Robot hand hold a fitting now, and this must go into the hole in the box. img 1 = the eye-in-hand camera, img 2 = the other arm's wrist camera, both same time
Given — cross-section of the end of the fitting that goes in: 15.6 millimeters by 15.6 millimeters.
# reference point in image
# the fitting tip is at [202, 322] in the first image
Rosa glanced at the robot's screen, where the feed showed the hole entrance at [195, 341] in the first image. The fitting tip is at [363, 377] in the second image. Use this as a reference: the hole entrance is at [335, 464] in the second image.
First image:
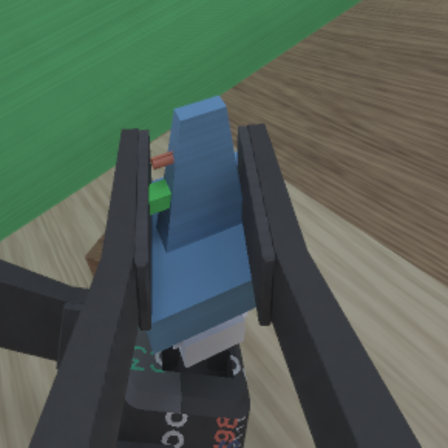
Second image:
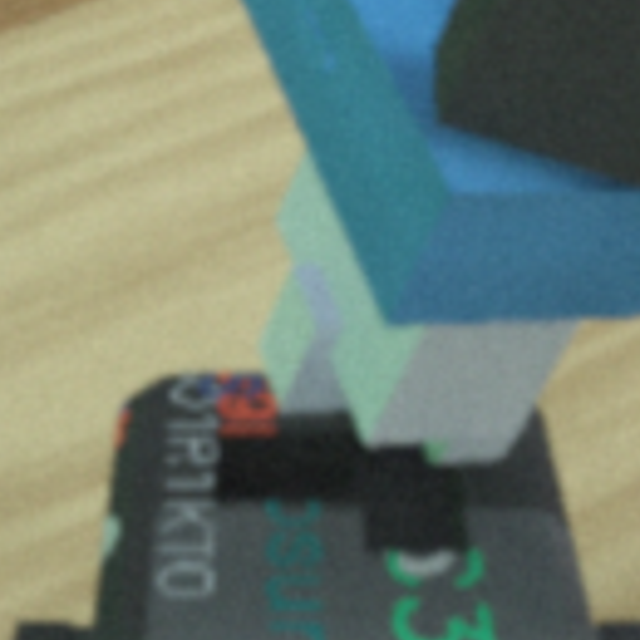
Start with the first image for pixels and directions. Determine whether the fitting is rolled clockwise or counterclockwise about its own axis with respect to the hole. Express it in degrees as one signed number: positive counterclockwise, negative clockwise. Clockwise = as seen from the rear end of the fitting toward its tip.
20
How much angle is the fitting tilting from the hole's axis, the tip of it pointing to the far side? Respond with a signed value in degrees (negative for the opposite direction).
20
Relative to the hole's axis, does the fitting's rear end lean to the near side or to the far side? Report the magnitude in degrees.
20° to the near side
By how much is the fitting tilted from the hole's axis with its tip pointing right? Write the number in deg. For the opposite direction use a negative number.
6
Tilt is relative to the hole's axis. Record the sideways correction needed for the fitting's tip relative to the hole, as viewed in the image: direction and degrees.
Left, 6°
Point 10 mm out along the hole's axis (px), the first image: [200, 304]
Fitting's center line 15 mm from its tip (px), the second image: [436, 228]
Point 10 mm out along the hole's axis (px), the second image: [337, 348]
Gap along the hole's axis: 0.0070 m
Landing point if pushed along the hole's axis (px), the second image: [361, 458]
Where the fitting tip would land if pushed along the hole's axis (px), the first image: [198, 348]
